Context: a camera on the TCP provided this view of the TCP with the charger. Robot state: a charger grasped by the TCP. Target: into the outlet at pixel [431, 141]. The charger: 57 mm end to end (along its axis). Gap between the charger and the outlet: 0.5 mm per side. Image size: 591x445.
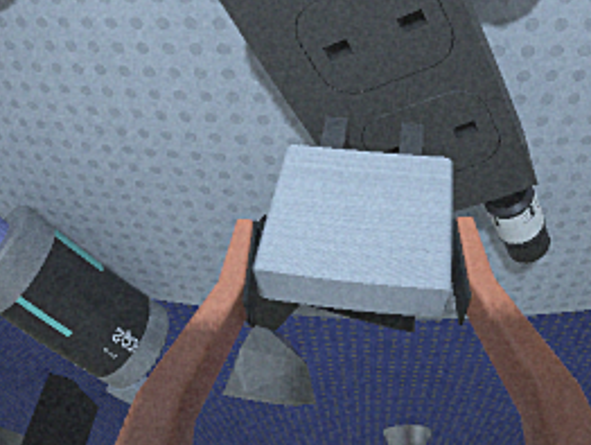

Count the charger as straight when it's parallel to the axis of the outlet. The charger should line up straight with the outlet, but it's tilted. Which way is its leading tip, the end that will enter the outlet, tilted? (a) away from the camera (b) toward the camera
b
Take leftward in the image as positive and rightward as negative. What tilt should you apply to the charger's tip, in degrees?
4°
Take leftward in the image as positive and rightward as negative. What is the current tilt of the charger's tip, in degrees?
-4°
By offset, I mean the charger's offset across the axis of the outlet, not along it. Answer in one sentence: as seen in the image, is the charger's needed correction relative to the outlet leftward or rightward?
Its needed correction is rightward.
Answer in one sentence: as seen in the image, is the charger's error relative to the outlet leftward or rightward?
Its error is leftward.
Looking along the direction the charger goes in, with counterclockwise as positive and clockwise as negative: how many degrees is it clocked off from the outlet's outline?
-27°
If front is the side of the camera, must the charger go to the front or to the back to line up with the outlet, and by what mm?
To the back, 9.8 mm.
